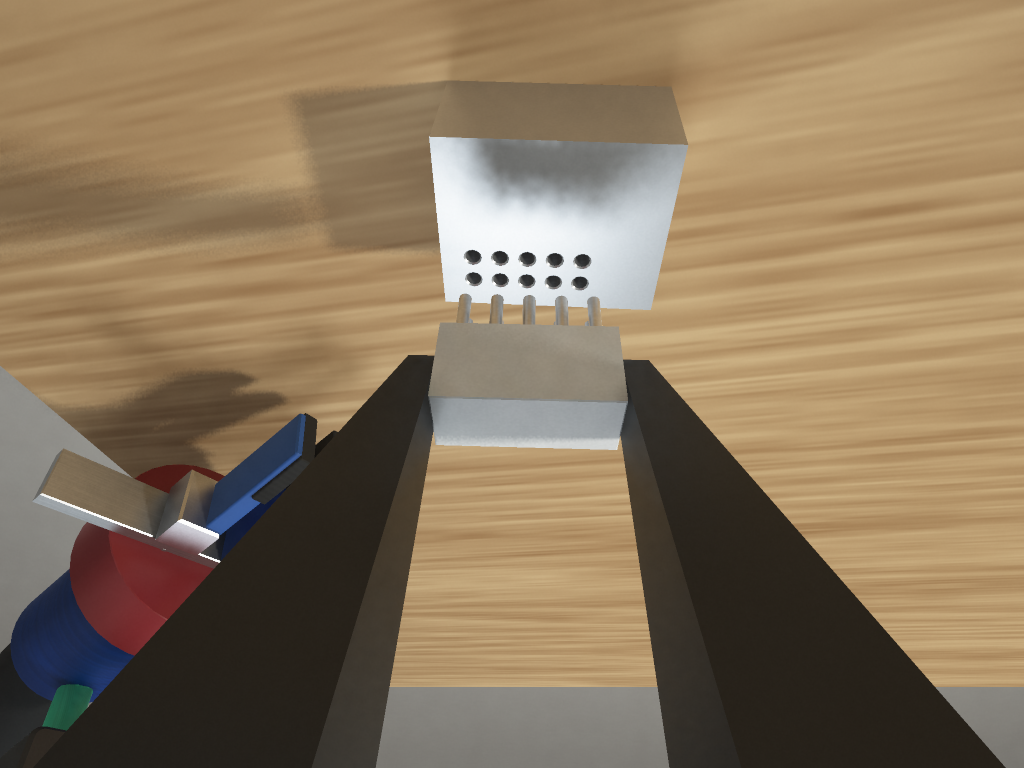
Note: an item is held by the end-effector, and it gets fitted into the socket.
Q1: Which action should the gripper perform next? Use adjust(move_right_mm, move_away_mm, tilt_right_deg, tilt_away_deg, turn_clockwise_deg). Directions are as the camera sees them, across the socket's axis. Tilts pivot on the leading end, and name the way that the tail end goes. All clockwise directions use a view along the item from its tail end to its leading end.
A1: adjust(-1.3, 8.2, -2, -1, 0)
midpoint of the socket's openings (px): (527, 270)
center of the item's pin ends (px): (529, 311)
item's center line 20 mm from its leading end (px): (527, 369)
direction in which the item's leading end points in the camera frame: [0.03, -0.75, 0.67]
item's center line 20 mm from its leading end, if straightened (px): (525, 368)
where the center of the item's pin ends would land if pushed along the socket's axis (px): (532, 247)
